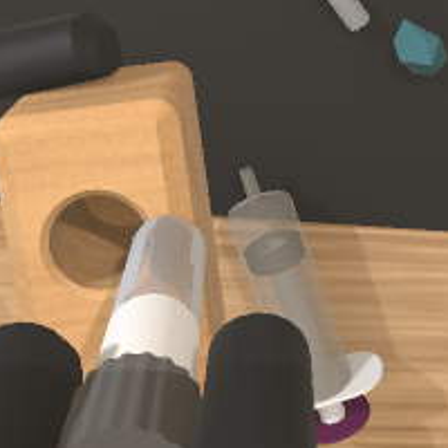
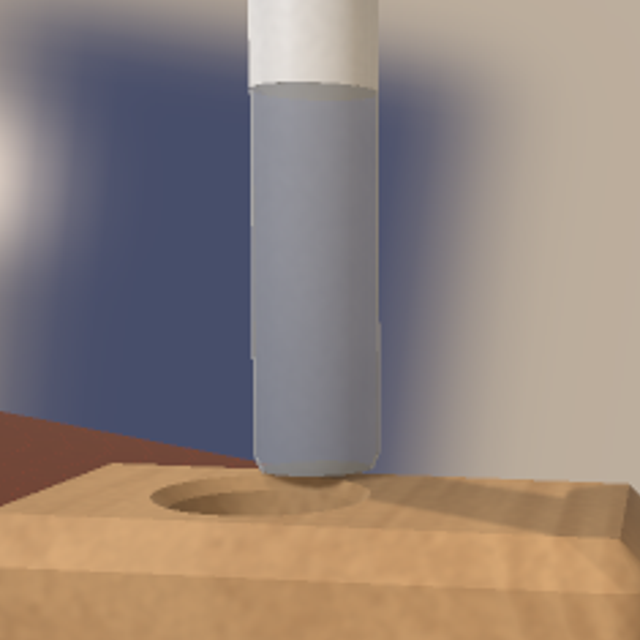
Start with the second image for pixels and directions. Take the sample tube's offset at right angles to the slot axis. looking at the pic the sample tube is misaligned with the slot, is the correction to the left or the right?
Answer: to the left

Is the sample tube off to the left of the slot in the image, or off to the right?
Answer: It's off to the right.

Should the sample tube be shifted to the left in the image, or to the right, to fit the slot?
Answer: It should be shifted to the left.

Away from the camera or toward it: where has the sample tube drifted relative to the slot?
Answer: Away from it

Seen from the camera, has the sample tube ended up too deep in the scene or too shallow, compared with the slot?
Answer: Too deep

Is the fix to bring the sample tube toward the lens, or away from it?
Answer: Toward the lens, 7.1 mm.

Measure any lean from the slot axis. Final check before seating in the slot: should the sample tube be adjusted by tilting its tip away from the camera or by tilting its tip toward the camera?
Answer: It should be adjusted by tilting its tip 2° away from the camera.

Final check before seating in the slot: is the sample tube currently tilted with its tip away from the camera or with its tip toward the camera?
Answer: It is tilted with its tip 2° toward the camera.

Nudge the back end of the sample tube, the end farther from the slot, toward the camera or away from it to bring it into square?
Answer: Toward the camera
